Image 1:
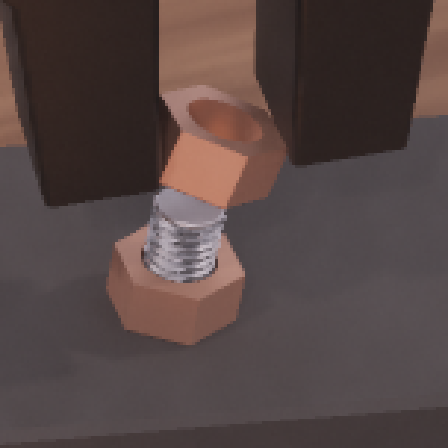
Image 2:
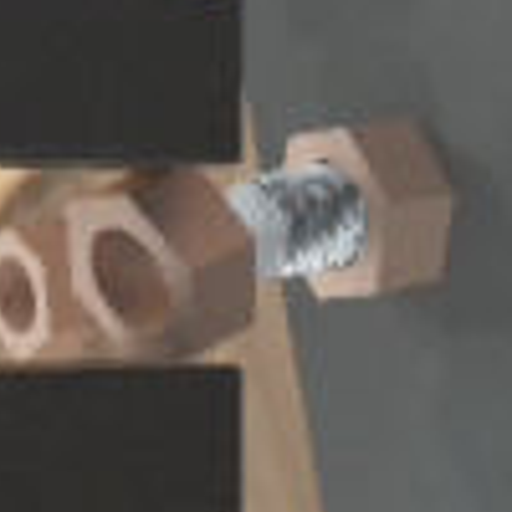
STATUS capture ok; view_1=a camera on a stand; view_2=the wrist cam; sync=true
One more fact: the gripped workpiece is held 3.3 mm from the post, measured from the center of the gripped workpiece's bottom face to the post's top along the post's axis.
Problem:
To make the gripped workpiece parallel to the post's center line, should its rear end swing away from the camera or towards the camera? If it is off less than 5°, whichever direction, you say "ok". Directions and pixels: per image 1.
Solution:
Towards
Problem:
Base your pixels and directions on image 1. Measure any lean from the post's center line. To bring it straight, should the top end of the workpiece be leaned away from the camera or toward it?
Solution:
Lean it 9 degrees toward the camera.
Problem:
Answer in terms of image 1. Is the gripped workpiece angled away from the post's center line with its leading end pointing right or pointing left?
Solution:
Left
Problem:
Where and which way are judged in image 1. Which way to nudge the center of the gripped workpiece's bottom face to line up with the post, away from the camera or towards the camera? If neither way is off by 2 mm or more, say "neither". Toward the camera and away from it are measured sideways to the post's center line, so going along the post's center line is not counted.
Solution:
neither
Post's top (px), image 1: (190, 204)
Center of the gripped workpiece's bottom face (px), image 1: (201, 174)
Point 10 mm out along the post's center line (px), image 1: (209, 102)
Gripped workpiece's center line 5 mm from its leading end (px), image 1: (224, 121)
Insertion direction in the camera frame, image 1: [-0.03, 0.74, 0.68]
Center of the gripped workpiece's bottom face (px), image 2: (198, 244)
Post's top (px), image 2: (251, 229)
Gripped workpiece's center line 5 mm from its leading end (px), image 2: (131, 280)
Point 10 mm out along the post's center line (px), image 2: (99, 259)
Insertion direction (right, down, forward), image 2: [0.72, -0.17, 0.67]
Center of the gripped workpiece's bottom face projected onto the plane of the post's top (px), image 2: (247, 235)
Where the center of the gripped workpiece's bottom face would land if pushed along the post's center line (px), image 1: (195, 207)
